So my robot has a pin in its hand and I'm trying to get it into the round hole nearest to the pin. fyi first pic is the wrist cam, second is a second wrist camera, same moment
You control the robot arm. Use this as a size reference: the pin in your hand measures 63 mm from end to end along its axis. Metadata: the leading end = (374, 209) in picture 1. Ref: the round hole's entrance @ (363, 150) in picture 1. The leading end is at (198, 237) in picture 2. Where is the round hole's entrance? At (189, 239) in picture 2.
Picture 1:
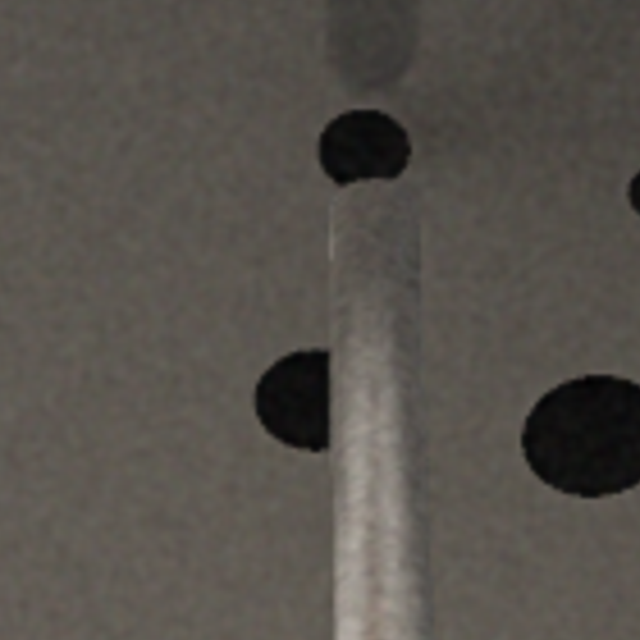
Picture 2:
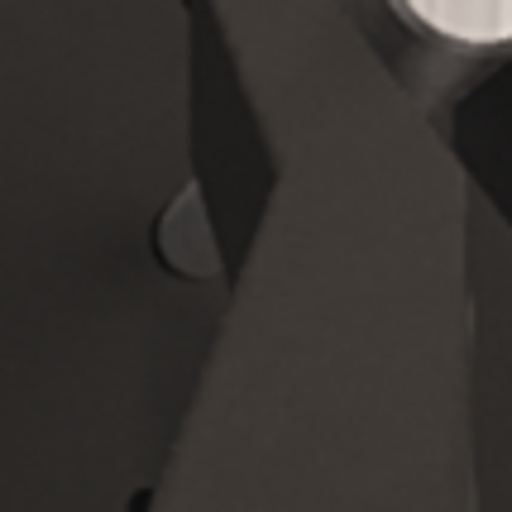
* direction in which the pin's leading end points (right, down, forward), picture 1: [-0.02, -0.78, 0.63]
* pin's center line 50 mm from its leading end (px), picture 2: (390, 44)
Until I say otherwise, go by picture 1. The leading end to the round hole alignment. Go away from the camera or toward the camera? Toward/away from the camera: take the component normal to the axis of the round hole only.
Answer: toward
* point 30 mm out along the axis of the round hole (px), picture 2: (290, 314)
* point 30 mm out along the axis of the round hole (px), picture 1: (374, 427)
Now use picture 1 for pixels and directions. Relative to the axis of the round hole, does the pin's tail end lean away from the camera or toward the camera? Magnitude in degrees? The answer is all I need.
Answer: away, 18 degrees
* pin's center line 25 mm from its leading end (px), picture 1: (382, 556)
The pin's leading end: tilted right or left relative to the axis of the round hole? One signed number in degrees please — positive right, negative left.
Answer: 1
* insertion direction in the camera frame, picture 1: [-0.02, -0.54, 0.84]
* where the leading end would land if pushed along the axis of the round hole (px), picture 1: (372, 164)
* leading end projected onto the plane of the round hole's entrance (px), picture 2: (182, 225)
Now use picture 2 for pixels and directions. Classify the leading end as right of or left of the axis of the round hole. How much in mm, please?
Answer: left, 0.5 mm
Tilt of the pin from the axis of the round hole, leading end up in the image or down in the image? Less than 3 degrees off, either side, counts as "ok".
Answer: down
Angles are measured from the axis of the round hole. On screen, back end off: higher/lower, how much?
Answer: Higher, 18°
